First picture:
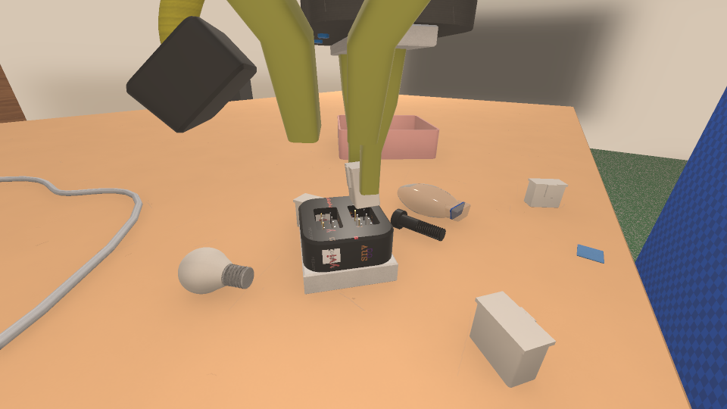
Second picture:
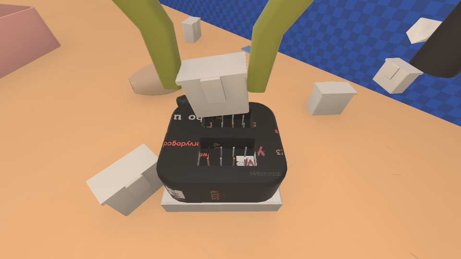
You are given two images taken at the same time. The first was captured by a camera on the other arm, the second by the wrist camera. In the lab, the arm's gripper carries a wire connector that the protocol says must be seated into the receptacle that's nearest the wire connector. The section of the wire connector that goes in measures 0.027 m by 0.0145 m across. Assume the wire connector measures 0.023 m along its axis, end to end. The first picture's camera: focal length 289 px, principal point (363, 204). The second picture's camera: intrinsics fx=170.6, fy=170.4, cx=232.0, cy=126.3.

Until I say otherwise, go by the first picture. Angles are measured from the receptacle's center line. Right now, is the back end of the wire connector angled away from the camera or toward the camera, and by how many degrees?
Away from the camera, 10 degrees
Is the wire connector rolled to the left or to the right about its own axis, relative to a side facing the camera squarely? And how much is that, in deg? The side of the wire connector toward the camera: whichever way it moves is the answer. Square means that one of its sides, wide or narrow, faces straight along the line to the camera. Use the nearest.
Right, 10°
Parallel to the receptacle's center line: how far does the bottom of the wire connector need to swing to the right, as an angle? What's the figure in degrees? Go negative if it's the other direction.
-7
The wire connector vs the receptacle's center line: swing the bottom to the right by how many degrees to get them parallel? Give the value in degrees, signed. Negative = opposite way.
-7
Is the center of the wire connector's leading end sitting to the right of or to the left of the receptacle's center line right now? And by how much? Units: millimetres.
Right, 0.6 mm
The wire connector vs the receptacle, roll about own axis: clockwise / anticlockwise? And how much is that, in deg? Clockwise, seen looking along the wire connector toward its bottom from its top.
Clockwise, 2°
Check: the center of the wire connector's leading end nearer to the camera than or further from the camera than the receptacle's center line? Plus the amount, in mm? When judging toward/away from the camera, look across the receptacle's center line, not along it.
Further, 2.9 mm
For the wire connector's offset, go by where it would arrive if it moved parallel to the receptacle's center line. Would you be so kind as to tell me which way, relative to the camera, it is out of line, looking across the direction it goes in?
Away from the camera
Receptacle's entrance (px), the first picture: (362, 214)
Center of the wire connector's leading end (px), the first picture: (364, 201)
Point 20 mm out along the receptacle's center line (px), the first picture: (363, 184)
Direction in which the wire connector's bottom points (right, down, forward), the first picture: [0.11, 0.96, 0.28]
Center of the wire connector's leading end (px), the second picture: (222, 105)
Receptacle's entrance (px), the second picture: (227, 117)
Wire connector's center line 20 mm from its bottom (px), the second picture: (213, 73)
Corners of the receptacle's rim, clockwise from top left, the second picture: (203, 107), (251, 108), (254, 127), (200, 127)
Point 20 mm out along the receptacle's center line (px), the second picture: (228, 86)
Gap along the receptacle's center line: 7.4 mm
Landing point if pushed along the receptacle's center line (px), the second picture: (222, 115)
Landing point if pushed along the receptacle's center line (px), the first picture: (363, 212)
